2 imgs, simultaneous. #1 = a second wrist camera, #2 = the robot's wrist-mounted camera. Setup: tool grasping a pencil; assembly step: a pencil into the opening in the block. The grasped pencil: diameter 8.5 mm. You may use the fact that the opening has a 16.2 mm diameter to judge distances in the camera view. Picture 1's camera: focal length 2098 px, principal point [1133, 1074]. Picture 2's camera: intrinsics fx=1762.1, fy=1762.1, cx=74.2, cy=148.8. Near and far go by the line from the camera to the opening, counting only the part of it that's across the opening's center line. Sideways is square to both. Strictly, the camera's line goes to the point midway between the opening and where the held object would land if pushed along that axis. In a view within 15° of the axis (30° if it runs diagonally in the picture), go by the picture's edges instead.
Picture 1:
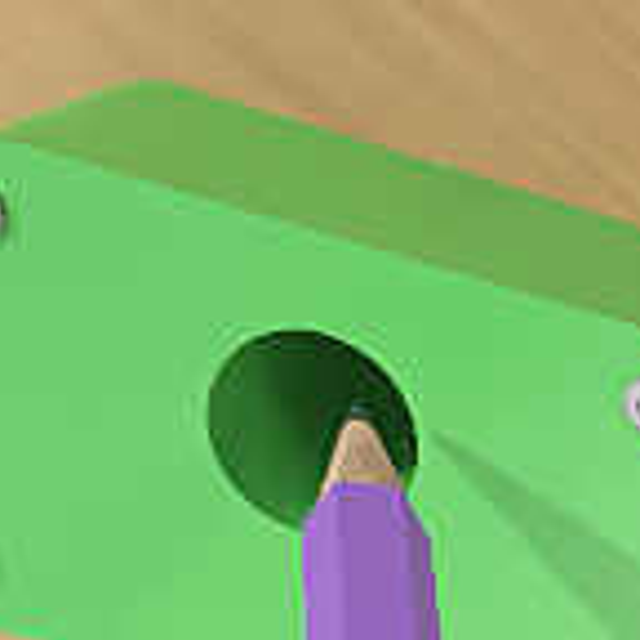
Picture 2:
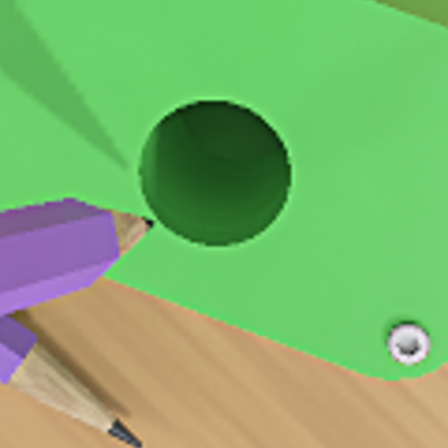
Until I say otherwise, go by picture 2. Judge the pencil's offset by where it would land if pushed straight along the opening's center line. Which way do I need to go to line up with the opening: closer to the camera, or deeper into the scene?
Closer to the camera.

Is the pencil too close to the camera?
No.

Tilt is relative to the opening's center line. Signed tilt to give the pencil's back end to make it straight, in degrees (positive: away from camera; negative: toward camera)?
+8°

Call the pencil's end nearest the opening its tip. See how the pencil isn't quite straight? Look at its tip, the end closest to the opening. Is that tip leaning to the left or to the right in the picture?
Right

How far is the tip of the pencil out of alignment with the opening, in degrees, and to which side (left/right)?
16 degrees, right

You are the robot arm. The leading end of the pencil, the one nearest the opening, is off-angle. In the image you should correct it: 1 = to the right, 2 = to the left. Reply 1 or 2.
2

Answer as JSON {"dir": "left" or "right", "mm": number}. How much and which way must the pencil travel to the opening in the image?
{"dir": "right", "mm": 4}

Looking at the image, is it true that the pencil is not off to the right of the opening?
Yes

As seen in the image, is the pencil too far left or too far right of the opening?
Too far left
